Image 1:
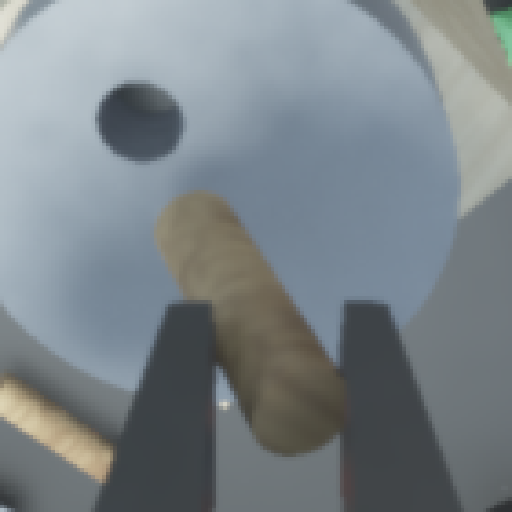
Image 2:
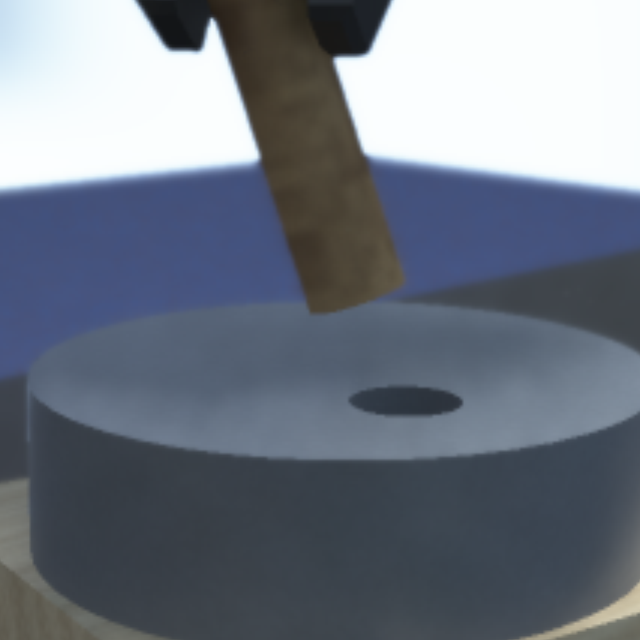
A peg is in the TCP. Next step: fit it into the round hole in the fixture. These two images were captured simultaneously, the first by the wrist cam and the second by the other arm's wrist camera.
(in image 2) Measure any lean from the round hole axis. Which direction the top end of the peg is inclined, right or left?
It is inclined to the left.
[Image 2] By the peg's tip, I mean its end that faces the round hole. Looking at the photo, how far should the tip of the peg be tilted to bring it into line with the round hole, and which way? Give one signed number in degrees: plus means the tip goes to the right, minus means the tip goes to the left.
-18°
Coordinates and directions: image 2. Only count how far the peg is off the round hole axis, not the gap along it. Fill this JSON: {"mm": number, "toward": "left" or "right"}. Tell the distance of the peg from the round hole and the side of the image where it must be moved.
{"mm": 5, "toward": "right"}
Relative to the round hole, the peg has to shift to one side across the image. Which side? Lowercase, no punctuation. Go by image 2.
right
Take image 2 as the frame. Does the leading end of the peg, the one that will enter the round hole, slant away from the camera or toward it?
toward
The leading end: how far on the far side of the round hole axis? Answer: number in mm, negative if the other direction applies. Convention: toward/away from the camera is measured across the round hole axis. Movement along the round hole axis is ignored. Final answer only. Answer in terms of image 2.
11
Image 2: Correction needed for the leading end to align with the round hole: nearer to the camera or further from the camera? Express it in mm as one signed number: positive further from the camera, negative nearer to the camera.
-11
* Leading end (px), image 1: (195, 228)
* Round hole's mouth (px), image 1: (140, 122)
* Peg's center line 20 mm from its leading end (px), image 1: (246, 316)
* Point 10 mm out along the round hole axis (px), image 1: (131, 161)
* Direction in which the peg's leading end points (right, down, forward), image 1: [-0.33, -0.51, 0.80]
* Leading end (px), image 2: (358, 296)
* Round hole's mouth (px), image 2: (405, 401)
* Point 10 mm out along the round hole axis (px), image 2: (407, 294)
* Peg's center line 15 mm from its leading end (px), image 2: (310, 151)
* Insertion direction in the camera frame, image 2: [-0.02, 0.99, 0.16]
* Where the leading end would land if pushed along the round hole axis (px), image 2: (357, 370)
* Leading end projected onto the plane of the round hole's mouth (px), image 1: (198, 198)
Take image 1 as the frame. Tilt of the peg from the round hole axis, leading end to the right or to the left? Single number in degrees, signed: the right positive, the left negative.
-18
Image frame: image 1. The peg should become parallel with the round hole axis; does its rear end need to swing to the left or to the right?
Left
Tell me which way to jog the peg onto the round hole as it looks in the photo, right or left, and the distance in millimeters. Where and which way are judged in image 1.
Left, 8 millimeters
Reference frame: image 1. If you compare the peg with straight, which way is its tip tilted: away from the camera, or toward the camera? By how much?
Away from the camera, 5 degrees
